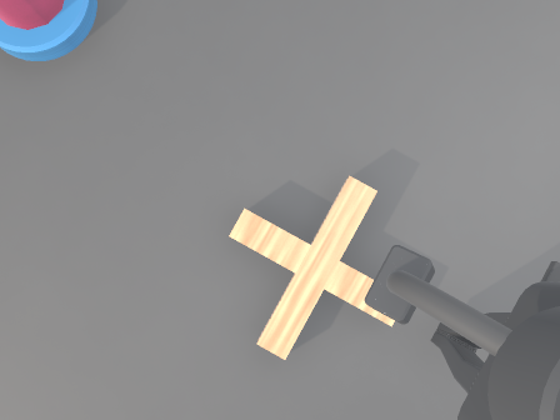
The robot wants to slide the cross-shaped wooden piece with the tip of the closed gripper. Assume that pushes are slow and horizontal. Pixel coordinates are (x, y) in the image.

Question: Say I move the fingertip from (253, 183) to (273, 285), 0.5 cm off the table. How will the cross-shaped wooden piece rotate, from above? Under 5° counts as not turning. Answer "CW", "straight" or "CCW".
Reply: CCW
